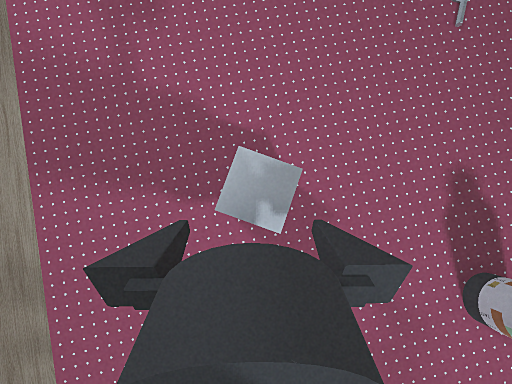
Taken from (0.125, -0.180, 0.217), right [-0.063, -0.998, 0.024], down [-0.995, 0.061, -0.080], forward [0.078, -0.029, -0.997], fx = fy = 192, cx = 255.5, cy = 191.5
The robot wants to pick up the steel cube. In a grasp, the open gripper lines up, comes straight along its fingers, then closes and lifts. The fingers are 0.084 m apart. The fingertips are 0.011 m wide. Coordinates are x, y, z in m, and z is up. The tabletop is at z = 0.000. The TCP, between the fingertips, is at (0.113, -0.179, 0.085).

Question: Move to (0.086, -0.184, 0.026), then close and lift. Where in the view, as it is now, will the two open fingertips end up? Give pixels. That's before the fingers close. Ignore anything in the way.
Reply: (214, 247) and (301, 247)

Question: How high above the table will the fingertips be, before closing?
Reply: 0.026 m

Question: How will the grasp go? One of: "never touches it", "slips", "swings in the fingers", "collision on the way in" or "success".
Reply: never touches it
